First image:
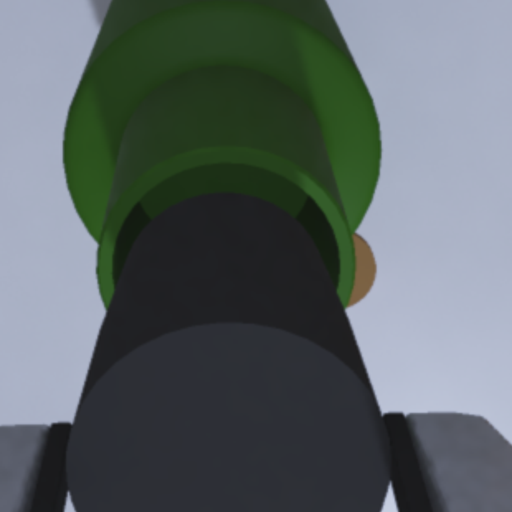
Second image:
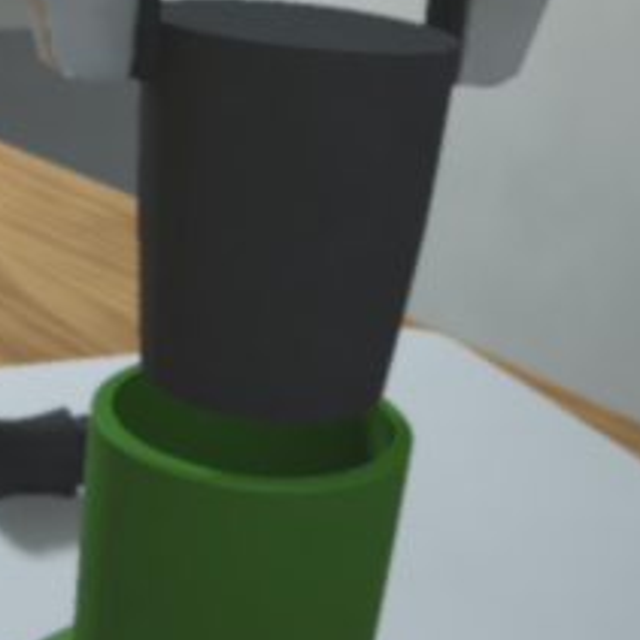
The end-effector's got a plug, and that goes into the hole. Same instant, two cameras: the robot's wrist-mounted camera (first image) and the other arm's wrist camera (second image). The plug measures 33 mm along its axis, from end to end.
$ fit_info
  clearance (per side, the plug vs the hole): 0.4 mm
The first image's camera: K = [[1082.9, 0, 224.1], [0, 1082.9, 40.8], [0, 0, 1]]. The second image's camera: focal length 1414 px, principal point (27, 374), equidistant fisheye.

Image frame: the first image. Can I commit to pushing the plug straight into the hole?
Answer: Yes. It's lined up and straight, so slide it straight in.
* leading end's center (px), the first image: (223, 286)
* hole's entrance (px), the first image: (226, 269)
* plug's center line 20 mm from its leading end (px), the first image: (226, 383)
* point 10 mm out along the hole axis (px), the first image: (227, 311)
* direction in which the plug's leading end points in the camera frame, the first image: [-0.01, -0.26, 0.97]
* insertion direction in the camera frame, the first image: [-0.01, -0.26, 0.97]
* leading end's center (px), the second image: (262, 370)
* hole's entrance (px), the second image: (253, 412)
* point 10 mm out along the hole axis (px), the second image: (265, 314)
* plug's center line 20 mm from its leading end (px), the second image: (286, 165)
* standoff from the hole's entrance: 4 mm
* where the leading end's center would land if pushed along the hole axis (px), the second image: (257, 412)
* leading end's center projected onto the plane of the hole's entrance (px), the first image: (223, 268)
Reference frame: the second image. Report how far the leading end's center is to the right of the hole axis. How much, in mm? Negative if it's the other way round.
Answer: 0
